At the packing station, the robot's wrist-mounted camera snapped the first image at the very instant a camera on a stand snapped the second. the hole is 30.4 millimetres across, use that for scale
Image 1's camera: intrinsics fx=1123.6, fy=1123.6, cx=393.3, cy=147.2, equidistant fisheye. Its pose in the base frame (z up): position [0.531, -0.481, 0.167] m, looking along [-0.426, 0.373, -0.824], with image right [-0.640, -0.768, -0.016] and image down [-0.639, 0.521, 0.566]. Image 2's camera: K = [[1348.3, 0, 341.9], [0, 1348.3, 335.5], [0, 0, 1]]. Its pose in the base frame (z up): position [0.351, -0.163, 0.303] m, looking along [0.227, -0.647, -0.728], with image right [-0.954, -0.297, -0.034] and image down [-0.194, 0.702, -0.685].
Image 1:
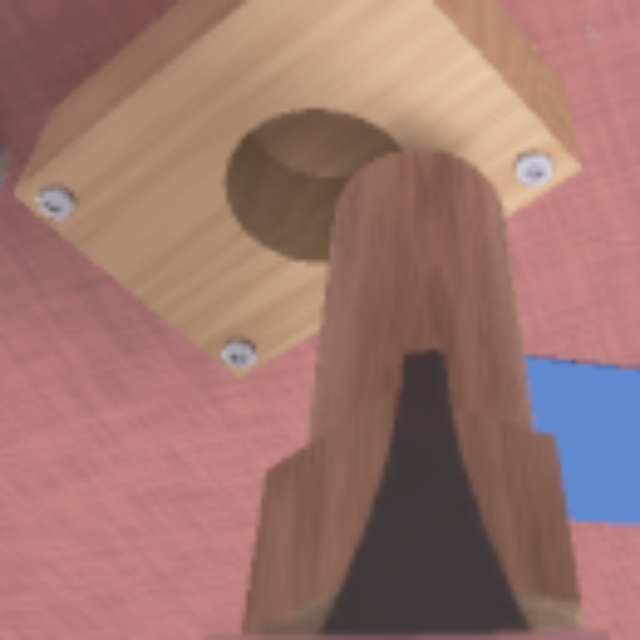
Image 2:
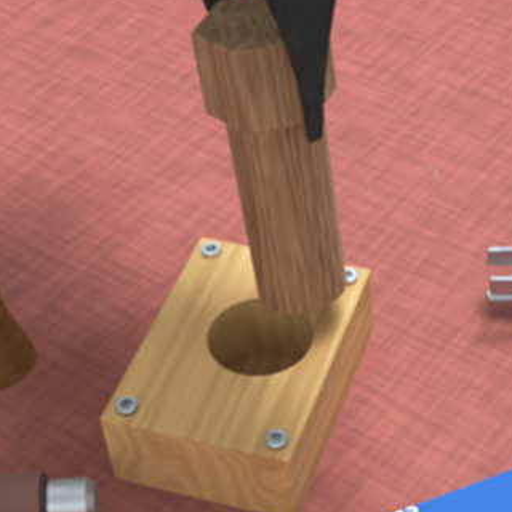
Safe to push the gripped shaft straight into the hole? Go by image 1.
No. Swing the gripped shaft's rear end 8.2° further from the camera, pivoting on its tip. Move the gripped shaft 15.4 mm to the left and 2.2 mm further from the camera. Then push it straight in.
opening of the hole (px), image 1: (320, 190)
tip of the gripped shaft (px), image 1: (419, 225)
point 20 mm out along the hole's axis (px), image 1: (311, 274)
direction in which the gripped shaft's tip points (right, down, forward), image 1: [0.01, -0.44, 0.90]
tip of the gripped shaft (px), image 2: (302, 285)
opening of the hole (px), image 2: (260, 336)
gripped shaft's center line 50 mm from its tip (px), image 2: (277, 132)
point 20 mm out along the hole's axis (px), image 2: (254, 285)
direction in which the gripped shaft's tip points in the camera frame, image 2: [0.11, 0.76, 0.64]
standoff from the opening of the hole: 10.4 mm
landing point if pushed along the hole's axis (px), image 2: (304, 311)
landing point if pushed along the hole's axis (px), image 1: (419, 184)
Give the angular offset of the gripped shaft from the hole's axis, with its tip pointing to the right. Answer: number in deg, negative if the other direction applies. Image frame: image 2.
3.7
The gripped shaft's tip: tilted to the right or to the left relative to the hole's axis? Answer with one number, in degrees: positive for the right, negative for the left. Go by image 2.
3.7
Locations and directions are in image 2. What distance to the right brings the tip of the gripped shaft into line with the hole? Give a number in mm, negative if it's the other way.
-13.1
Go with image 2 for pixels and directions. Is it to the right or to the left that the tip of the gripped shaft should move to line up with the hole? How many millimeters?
left, 13.1 mm
